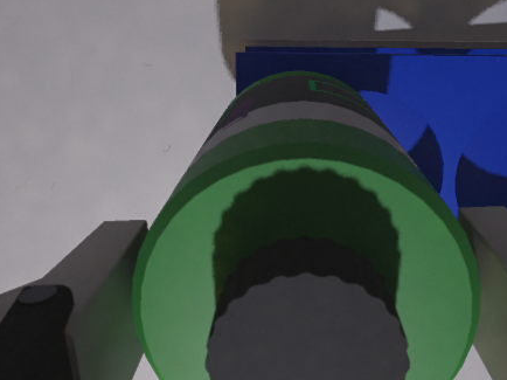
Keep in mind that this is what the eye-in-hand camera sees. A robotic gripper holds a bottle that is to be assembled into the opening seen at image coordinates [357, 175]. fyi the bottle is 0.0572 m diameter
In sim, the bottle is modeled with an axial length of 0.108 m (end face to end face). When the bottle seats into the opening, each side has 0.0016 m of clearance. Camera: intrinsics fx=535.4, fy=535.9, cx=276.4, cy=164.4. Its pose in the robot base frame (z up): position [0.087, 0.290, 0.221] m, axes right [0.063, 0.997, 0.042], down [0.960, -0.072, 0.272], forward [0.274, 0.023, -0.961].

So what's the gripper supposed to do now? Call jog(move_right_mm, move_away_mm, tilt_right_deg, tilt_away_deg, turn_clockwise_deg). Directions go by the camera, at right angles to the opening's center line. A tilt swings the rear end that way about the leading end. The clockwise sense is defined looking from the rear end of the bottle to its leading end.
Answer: jog(19.0, 13.2, -1, -1, 0)
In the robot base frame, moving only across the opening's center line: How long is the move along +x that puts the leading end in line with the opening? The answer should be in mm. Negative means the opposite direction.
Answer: 10.8
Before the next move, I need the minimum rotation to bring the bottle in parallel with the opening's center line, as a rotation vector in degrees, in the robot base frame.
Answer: [1, -1, 0]
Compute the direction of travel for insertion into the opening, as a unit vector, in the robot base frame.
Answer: [0.01, 0.09, -1.00]
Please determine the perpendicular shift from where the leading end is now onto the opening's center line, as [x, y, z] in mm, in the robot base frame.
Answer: [10.8, 20.3, 1.9]
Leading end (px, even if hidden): (298, 156)
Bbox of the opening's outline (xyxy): [273, 91, 443, 252]
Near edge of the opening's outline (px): (345, 92)
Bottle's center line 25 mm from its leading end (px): (299, 180)
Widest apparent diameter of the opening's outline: 171 px
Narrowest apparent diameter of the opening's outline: 161 px
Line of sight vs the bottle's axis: 16°
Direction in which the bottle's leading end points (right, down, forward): [0.03, -0.28, 0.96]
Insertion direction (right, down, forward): [0.05, -0.27, 0.96]
